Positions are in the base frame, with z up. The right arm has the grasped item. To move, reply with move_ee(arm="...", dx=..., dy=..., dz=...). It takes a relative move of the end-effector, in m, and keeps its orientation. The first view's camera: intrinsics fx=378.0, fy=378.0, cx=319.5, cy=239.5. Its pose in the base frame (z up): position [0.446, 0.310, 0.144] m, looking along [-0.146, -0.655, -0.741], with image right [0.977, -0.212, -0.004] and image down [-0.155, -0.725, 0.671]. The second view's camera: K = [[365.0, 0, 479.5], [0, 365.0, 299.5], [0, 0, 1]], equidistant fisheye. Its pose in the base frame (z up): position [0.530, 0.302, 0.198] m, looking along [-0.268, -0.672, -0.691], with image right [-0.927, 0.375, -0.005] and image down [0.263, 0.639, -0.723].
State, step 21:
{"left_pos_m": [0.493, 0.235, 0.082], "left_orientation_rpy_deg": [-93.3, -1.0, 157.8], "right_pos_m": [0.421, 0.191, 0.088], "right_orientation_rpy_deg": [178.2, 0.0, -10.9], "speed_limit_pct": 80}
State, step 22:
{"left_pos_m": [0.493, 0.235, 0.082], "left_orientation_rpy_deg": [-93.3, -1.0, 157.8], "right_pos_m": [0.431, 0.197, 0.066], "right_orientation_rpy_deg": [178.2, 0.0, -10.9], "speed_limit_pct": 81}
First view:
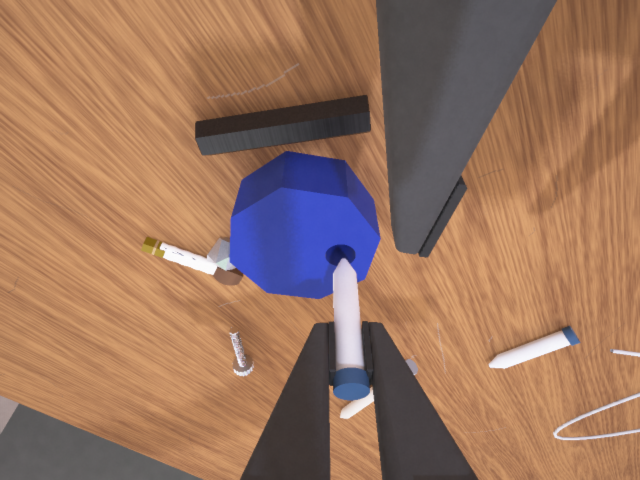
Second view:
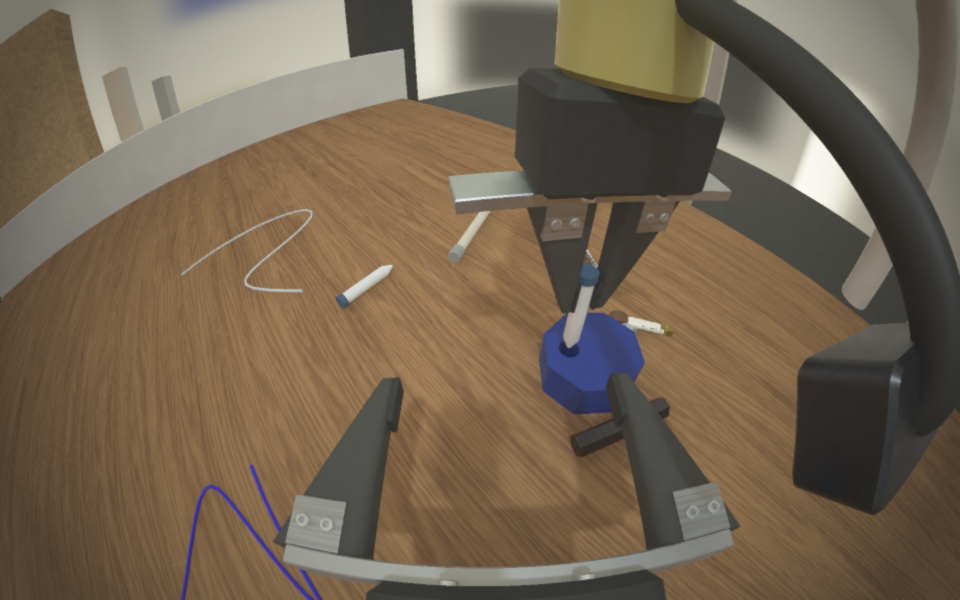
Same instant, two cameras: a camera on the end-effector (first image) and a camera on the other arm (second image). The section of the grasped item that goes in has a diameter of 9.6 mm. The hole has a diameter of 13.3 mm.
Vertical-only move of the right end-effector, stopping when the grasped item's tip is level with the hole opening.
move_ee(arm="right", dx=0.000, dy=0.000, dz=-0.004)

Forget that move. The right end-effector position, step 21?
[0.421, 0.191, 0.088]

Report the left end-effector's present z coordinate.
0.082 m
